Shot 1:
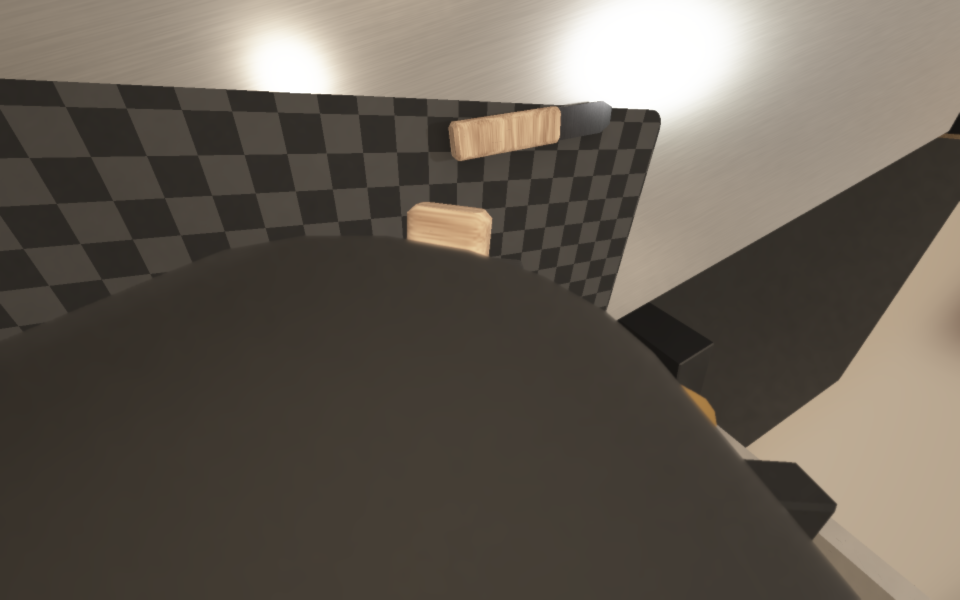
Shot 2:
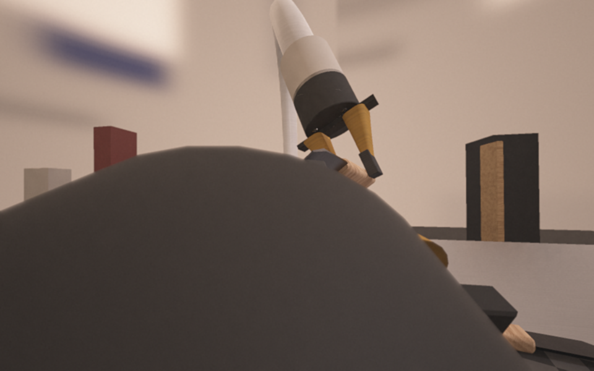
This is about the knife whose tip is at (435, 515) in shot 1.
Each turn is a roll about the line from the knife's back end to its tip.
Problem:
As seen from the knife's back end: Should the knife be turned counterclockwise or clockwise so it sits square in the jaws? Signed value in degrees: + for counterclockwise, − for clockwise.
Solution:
13

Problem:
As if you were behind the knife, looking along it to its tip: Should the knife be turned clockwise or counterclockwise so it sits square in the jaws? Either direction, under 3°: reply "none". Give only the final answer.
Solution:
counterclockwise
